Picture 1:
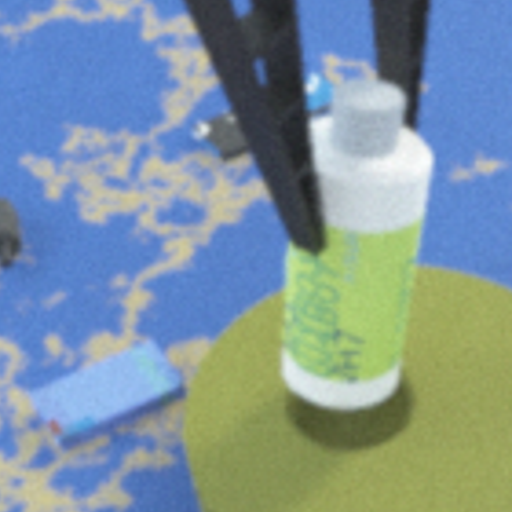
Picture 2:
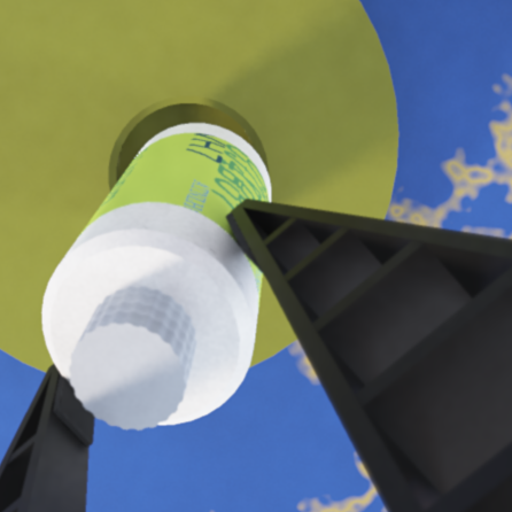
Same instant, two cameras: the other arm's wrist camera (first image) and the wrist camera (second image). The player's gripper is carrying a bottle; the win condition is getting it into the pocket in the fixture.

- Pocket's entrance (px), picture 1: (350, 400)
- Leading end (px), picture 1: (339, 376)
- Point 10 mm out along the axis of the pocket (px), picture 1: (349, 378)
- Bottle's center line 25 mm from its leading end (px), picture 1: (347, 305)
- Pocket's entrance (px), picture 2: (187, 175)
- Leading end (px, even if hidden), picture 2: (199, 189)
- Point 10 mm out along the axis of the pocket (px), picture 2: (188, 182)
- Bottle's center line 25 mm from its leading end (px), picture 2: (184, 227)
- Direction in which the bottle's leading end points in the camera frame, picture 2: [0.22, -0.25, 0.94]
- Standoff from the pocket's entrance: 10 mm
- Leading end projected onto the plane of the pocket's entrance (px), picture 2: (198, 182)
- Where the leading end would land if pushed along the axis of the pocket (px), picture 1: (341, 398)
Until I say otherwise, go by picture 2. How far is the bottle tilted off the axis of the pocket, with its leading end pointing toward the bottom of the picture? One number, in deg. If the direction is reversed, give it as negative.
-7.9
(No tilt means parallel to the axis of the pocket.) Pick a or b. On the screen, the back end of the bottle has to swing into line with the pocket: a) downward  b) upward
b
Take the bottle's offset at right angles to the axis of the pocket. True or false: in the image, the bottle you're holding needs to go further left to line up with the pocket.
True
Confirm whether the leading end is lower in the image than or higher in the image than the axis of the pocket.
Lower
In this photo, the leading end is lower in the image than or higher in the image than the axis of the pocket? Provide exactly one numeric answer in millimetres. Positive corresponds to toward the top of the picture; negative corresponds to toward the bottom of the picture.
-2
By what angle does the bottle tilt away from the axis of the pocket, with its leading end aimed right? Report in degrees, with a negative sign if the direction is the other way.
9.2
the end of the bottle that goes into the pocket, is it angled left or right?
right
